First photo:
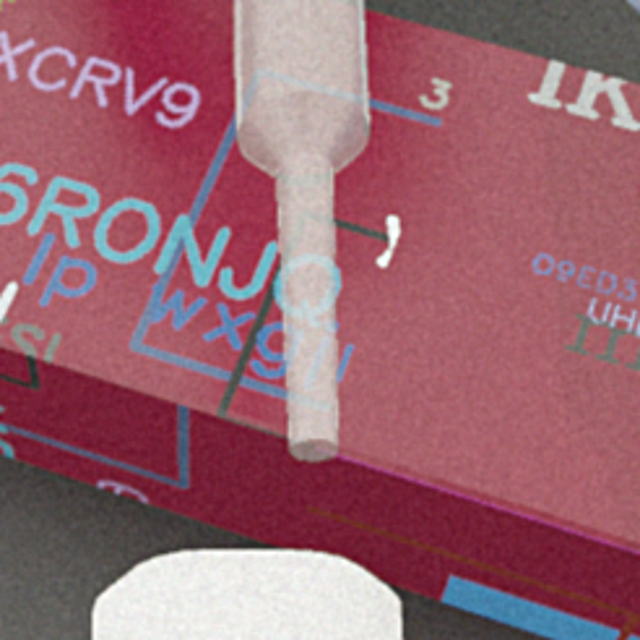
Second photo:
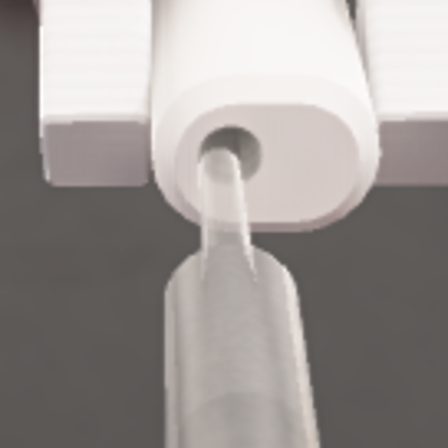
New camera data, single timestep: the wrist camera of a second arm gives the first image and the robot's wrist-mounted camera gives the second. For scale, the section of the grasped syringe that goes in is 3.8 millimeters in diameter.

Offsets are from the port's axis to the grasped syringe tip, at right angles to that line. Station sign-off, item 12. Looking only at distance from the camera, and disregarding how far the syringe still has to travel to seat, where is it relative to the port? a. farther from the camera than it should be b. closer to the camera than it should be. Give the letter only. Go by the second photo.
b

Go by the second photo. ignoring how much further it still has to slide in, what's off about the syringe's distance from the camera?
it's too close

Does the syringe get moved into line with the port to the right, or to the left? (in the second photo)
right
